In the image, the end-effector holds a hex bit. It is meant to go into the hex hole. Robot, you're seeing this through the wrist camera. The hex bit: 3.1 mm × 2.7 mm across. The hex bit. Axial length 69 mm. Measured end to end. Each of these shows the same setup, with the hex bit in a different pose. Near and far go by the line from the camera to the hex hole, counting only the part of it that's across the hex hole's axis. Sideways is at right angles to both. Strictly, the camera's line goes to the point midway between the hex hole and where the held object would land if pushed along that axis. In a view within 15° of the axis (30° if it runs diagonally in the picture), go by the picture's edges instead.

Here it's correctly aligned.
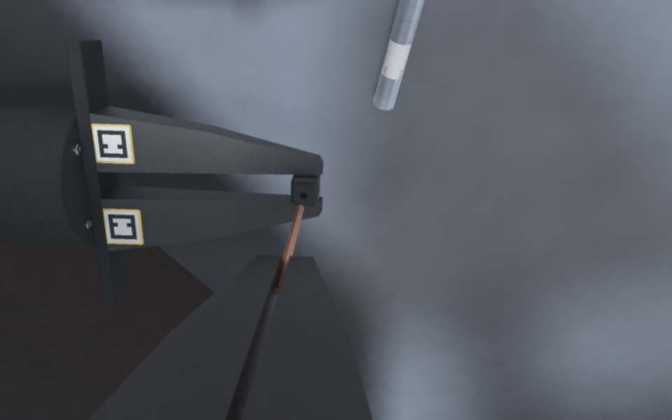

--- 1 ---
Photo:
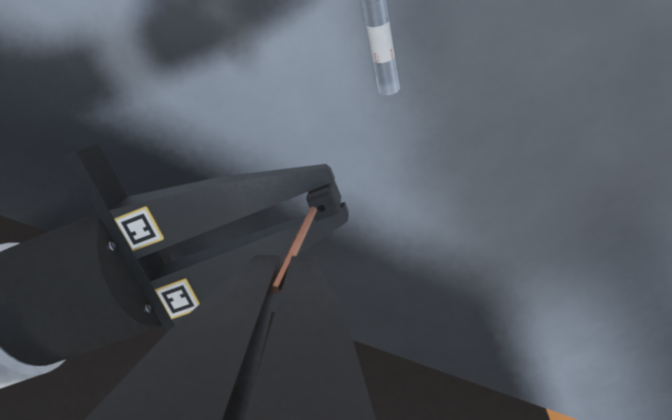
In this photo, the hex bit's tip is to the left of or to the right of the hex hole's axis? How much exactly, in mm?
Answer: left, 3.3 mm
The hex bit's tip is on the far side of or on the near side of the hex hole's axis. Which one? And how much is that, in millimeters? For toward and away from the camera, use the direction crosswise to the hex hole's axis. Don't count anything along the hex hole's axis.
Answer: near side, 2.7 mm
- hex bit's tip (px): (313,209)
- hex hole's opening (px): (321,208)
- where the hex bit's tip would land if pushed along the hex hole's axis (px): (315,200)

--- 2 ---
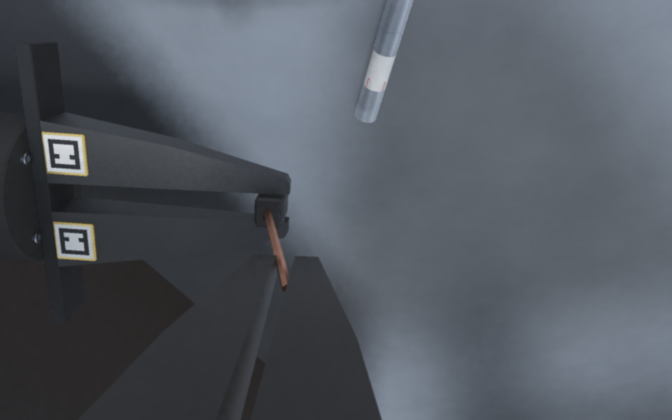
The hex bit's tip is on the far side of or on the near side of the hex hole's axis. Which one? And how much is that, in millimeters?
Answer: near side, 2.5 mm
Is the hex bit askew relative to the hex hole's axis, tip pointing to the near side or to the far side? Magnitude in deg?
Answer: far side, 7°
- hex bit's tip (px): (267,211)
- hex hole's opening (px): (266,217)
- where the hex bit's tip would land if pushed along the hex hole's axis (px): (267,211)

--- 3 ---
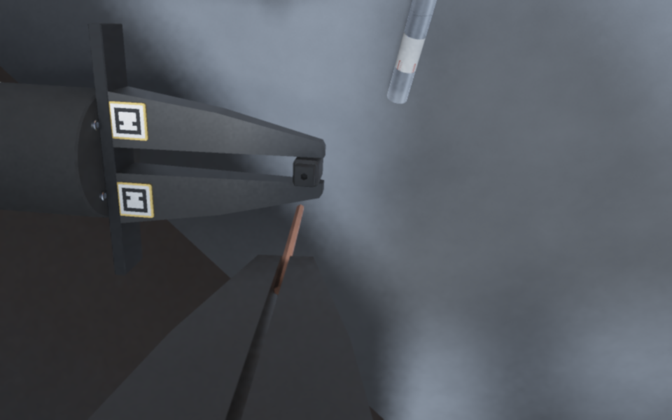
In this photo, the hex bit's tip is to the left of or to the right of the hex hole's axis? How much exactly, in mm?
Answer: right, 4.6 mm
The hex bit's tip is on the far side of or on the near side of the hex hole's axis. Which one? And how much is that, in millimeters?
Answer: far side, 3.3 mm
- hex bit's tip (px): (300,207)
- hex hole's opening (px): (303,176)
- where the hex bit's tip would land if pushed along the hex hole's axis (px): (309,187)

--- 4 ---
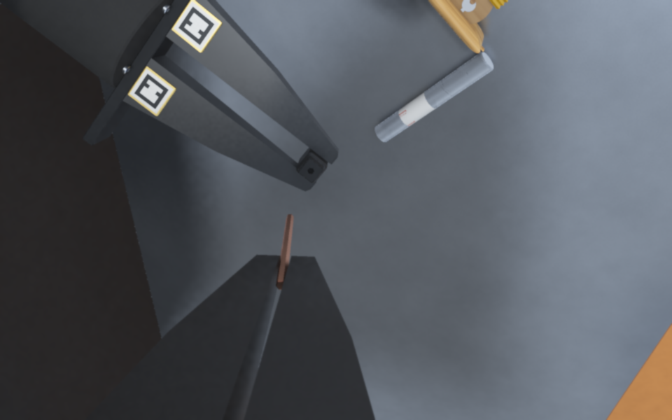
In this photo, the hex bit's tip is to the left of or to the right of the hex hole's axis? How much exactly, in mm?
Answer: left, 3.3 mm
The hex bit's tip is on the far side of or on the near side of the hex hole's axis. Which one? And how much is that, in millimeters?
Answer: far side, 7.0 mm
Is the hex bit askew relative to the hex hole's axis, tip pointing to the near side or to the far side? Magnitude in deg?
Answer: far side, 6°
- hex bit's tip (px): (290,217)
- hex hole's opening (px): (310,170)
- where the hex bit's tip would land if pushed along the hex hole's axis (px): (300,182)

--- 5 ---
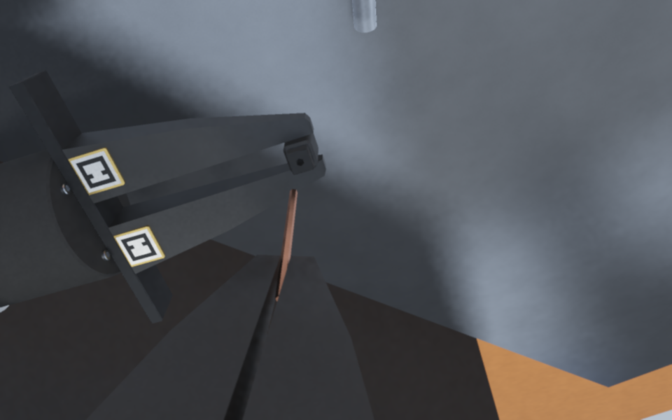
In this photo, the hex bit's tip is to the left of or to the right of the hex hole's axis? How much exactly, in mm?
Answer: left, 1.1 mm
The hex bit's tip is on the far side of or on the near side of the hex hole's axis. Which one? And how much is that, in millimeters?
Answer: far side, 9.7 mm
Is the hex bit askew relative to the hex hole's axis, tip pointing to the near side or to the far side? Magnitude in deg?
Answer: 0°
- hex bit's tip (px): (293,191)
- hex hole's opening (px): (300,162)
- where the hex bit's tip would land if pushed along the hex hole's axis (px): (294,183)
